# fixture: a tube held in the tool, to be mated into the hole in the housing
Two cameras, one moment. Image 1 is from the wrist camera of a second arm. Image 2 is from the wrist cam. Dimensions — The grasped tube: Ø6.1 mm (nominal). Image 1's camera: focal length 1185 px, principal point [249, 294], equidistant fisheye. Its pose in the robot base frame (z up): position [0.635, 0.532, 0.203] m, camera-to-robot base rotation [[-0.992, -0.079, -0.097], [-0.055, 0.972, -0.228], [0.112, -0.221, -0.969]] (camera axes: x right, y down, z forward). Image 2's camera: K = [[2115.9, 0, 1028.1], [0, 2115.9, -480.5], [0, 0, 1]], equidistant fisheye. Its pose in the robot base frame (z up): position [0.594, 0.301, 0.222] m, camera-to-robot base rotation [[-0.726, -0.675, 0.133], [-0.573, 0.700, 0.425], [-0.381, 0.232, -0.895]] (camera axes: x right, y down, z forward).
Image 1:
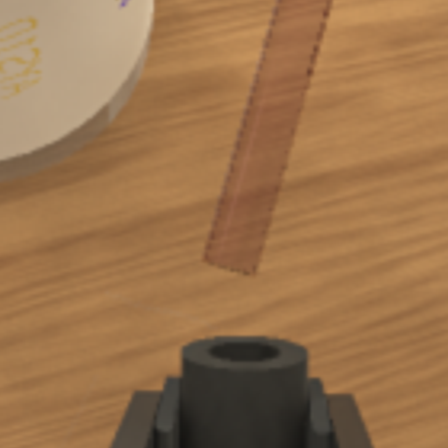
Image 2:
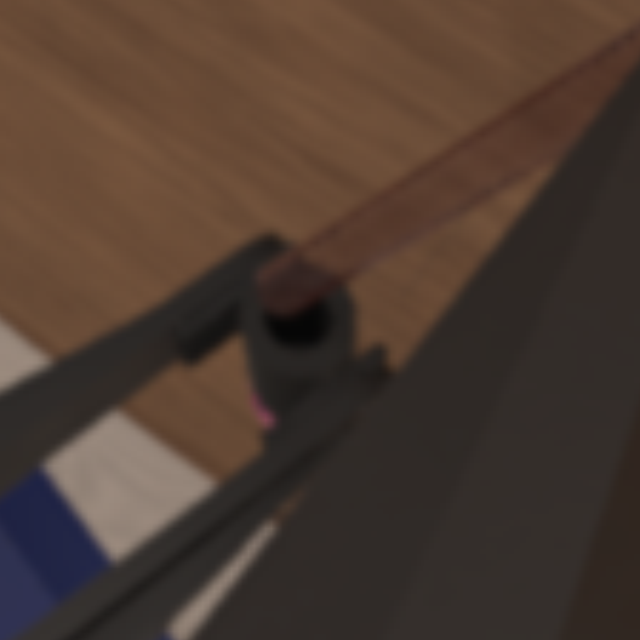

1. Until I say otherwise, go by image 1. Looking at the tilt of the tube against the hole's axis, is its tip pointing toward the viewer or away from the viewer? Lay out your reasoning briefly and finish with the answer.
If it were straight, the tube would be seen about 79° from end-on
It's seen about 94° from end-on
Its rear end leans 94 - 79 = 15° away from the viewer, so its tip points toward the viewer
Final answer: toward
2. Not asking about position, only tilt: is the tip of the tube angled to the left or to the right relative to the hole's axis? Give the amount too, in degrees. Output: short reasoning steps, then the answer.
Tip at [228, 268]
20 mm back along its center line: [278, 92]
If it were straight, that would be at [231, 81]
The difference has a component of 47.2 px to the right
At about 9.35 px/mm, that's 47.2 / 9.35 = 5.0 mm
Its rear end leans asin(5.0 / 20) = 14° that way, so its tip points to the left
Final answer: left, 14°
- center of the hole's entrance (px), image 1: [244, 351]
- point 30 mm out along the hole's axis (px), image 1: [249, 75]
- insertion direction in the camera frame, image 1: [-0.02, 0.98, 0.22]
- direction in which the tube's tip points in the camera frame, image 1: [-0.27, 0.96, -0.06]
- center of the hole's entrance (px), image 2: [298, 317]
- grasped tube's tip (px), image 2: [281, 288]
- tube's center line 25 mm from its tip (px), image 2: [364, 237]
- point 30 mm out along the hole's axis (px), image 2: [294, 245]
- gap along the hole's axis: 9.4 mm
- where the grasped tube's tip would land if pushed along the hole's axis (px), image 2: [283, 309]
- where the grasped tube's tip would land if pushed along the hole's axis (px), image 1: [227, 353]
